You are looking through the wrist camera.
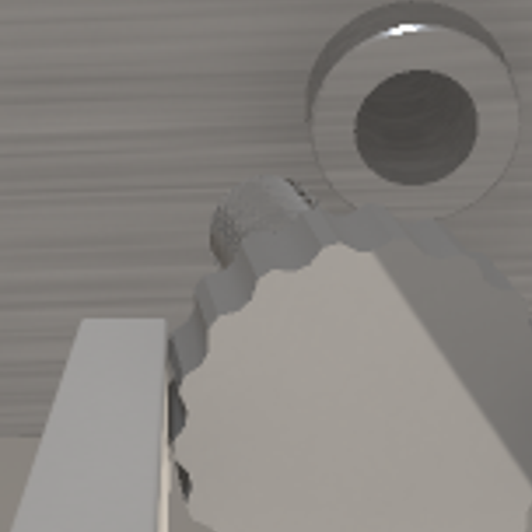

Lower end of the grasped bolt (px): (266, 231)
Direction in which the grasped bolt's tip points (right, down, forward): [-0.10, -0.35, 0.93]
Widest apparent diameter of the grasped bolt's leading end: 116 px
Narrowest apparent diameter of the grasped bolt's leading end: 110 px
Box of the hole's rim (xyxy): [354, 70, 477, 185]
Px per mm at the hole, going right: 9.9
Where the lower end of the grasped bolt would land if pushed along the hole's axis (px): (263, 191)
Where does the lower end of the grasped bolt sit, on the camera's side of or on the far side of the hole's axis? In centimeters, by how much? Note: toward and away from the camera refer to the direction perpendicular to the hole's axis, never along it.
Far side, 0.39 cm
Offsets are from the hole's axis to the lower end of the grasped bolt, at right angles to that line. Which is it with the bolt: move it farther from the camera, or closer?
Move it closer to the camera, 3.9 mm.
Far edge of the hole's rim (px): (424, 184)
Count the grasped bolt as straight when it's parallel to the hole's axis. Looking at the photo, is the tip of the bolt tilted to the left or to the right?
To the left.
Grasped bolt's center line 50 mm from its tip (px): (356, 402)
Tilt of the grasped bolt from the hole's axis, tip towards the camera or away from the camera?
Away
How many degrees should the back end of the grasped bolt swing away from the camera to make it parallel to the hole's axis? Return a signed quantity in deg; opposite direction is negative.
9
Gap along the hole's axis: 0.95 cm
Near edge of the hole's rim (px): (407, 71)
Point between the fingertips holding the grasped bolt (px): (354, 398)
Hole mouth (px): (416, 128)
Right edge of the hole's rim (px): (477, 117)
